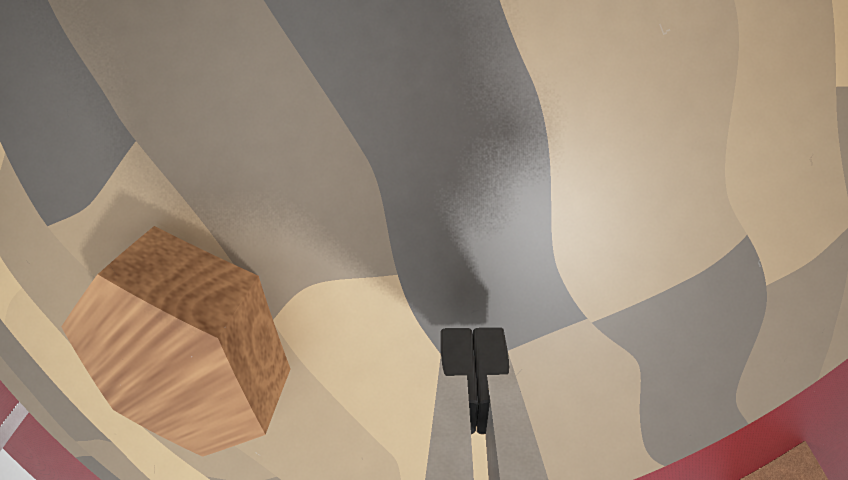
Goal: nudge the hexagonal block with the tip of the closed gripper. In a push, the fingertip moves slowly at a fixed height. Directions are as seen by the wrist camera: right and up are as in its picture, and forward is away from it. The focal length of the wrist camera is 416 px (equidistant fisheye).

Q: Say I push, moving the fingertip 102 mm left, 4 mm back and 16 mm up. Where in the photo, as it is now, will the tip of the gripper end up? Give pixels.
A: (151, 284)

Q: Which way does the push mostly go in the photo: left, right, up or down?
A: left

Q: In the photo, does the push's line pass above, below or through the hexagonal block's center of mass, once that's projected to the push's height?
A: Above it

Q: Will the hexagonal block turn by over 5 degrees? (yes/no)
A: yes

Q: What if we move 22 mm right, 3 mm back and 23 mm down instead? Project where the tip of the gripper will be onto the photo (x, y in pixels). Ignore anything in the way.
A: (543, 415)
